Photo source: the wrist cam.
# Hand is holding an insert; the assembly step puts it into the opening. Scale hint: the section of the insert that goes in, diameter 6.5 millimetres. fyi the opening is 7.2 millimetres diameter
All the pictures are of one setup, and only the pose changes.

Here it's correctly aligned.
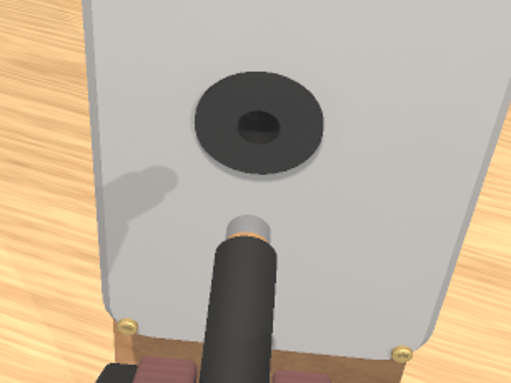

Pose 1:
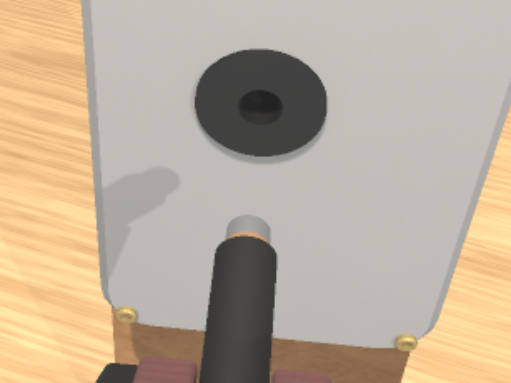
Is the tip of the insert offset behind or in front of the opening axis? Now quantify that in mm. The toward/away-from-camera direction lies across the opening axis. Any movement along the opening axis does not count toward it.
4.6 mm behind
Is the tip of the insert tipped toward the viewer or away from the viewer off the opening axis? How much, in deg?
0.0°
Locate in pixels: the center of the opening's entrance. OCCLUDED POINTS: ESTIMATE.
(260, 107)
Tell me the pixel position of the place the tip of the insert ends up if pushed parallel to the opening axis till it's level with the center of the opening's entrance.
(258, 129)

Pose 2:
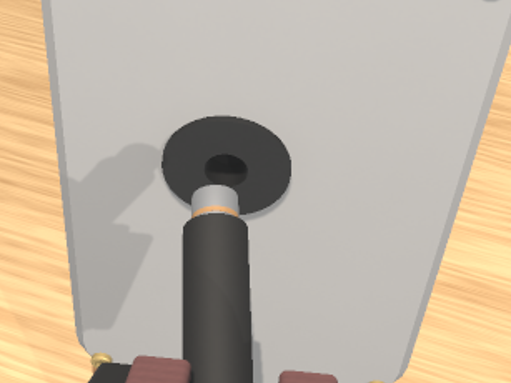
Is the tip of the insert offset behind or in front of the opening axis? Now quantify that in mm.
12.3 mm in front
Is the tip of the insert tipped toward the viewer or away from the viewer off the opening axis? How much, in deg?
11.9° toward
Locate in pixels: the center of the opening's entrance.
(226, 170)
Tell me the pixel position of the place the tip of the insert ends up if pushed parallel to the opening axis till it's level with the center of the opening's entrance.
(226, 112)

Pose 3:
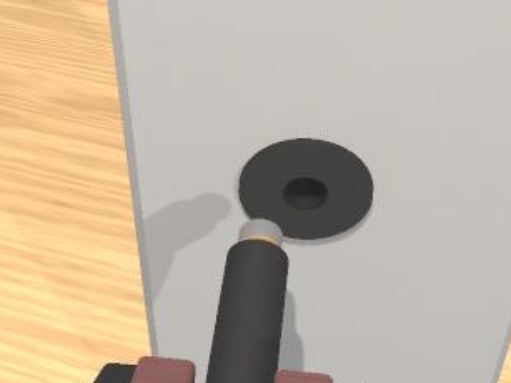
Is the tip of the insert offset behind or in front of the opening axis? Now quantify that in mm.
2.6 mm in front
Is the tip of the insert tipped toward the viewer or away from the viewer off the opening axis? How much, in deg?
1.1° away
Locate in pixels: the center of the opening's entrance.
(305, 194)
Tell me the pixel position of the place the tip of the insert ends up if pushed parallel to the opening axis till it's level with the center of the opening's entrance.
(265, 179)

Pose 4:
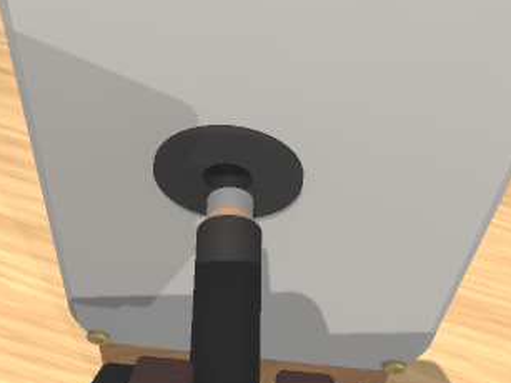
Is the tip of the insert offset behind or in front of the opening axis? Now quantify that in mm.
1.9 mm behind
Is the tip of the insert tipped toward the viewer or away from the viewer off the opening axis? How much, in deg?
0.1° toward
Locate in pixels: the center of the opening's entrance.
(227, 178)
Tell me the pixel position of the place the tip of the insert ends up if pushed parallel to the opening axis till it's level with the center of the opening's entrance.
(231, 186)

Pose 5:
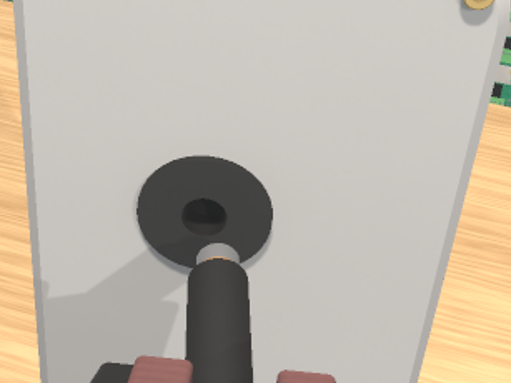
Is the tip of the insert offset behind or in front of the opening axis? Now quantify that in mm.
3.0 mm behind
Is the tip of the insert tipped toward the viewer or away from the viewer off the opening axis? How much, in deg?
1.2° away
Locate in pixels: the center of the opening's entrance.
(204, 217)
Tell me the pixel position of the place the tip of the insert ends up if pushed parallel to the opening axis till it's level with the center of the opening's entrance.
(220, 235)

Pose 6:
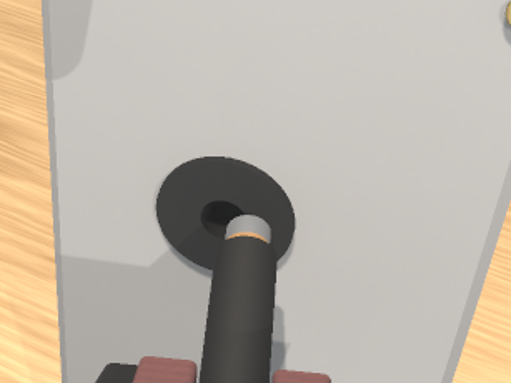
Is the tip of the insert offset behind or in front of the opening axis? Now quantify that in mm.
1.3 mm in front
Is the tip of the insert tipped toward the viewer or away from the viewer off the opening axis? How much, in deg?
5.8° toward
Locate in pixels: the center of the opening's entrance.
(223, 220)
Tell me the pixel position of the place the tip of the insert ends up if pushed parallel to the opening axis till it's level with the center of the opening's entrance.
(251, 223)

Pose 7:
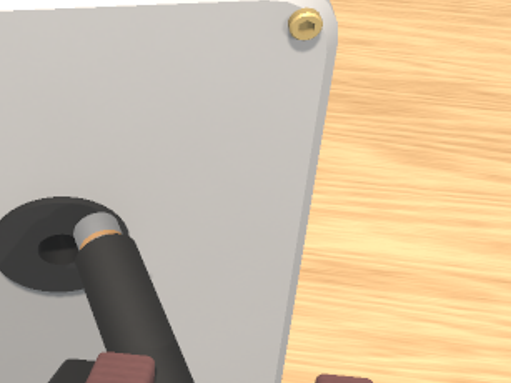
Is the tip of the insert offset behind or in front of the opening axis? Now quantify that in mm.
10.1 mm in front
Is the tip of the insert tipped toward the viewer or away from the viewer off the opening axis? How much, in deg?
1.0° toward
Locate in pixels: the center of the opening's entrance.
(61, 249)
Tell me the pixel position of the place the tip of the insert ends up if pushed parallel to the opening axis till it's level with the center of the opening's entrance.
(93, 203)
